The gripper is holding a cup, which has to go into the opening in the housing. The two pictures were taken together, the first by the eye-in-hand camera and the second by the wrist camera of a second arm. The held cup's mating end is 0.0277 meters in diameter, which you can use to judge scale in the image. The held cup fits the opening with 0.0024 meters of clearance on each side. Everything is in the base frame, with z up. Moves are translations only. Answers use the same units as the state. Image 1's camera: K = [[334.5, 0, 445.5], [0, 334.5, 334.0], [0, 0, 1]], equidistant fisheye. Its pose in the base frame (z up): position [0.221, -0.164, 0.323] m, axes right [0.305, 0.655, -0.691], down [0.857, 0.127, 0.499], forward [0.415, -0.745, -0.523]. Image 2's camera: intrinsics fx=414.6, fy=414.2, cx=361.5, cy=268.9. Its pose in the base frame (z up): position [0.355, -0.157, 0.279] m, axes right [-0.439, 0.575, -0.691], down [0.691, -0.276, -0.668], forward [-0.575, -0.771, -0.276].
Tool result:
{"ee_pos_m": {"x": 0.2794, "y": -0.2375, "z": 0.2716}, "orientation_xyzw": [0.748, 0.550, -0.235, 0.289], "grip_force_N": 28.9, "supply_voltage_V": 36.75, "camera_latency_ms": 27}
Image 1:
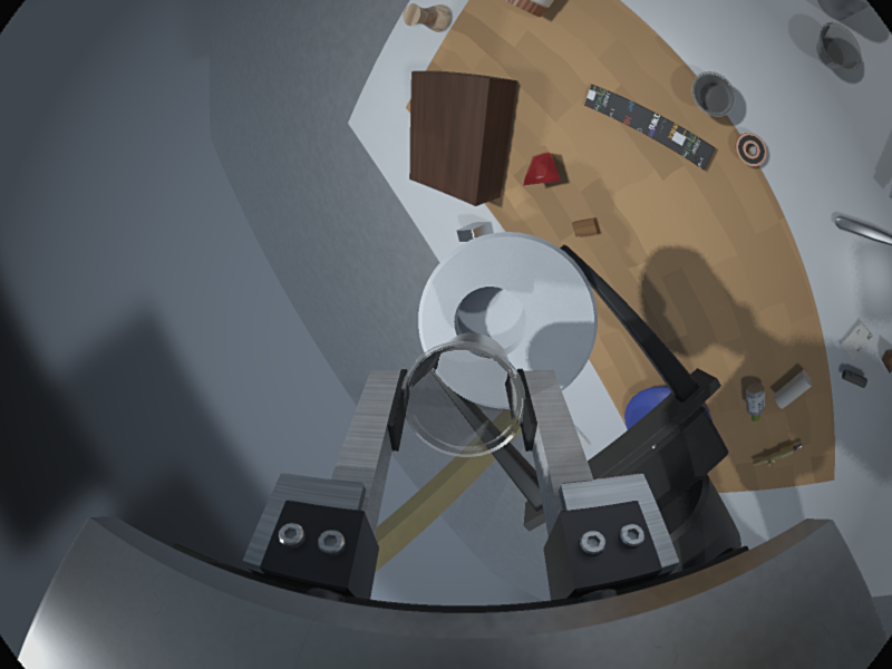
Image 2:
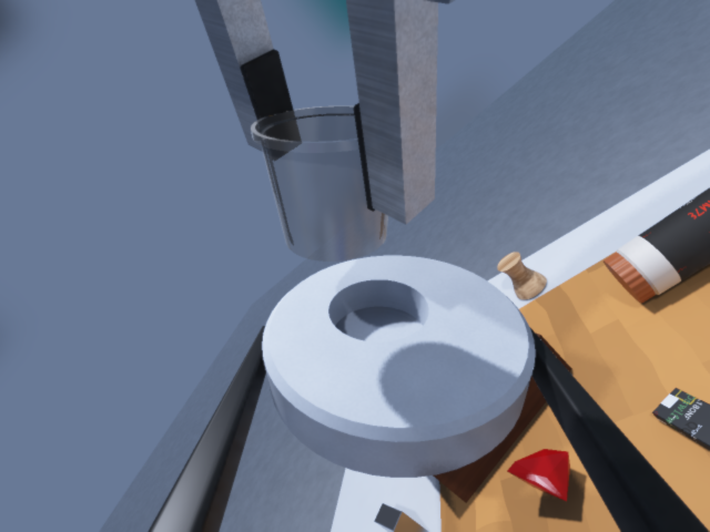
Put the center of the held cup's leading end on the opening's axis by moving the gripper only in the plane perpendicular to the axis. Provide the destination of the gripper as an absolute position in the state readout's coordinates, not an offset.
{"x": 0.2698, "y": -0.2331, "z": 0.2645}

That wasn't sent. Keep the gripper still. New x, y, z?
{"x": 0.2794, "y": -0.2375, "z": 0.2716}
